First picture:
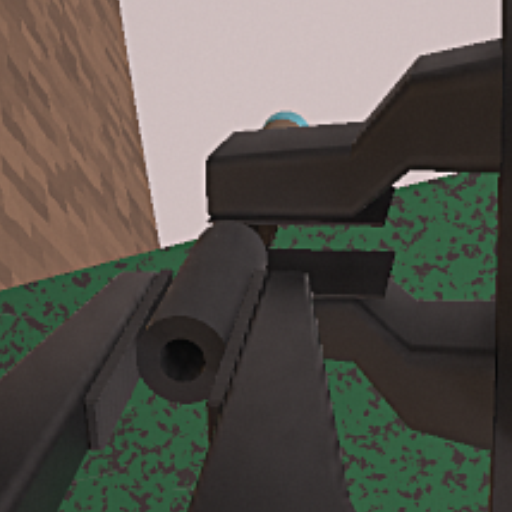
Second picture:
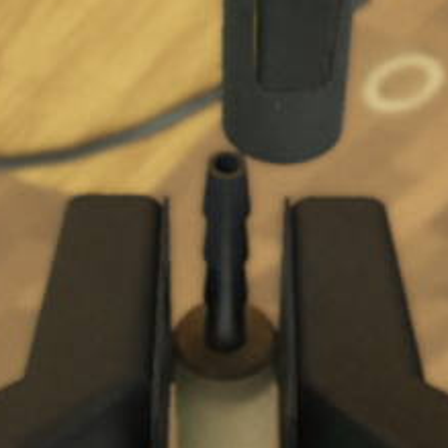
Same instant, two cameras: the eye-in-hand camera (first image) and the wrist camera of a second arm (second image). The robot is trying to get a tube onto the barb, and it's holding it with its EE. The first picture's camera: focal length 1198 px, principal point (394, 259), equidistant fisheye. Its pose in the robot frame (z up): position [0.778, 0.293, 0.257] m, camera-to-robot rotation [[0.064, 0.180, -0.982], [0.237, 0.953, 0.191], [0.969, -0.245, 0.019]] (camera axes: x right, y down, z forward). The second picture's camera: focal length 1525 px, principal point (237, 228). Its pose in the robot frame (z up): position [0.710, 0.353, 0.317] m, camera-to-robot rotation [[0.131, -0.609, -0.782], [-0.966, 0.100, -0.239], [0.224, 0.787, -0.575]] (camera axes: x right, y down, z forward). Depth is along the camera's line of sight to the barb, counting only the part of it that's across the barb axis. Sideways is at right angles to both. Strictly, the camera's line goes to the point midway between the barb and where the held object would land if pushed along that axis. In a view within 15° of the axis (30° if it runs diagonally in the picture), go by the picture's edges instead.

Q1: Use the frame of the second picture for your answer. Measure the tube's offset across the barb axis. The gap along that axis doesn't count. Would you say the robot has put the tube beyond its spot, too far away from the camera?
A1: No
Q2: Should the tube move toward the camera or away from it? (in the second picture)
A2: away
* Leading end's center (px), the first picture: (230, 256)
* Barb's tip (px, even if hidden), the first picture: (224, 272)
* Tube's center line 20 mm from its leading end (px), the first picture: (207, 305)
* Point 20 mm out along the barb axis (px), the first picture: (202, 320)
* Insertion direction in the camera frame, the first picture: [0.00, -0.30, 0.96]
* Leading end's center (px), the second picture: (282, 124)
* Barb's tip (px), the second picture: (226, 164)
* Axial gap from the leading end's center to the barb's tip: 6.9 mm
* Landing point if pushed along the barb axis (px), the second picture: (279, 181)
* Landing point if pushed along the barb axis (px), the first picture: (236, 242)
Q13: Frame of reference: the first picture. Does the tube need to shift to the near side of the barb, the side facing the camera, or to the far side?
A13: far
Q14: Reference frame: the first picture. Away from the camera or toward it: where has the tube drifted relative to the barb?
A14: Toward it
